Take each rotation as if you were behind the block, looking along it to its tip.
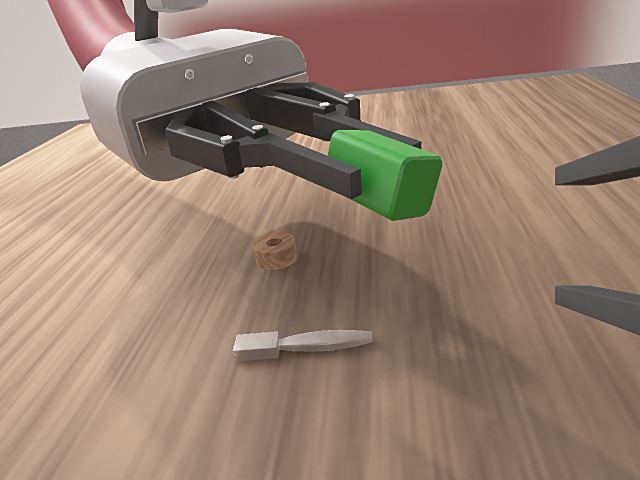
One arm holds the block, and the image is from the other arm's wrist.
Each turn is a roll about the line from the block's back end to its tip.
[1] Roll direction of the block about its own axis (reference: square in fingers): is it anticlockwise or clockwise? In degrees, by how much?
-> Anticlockwise, 18°
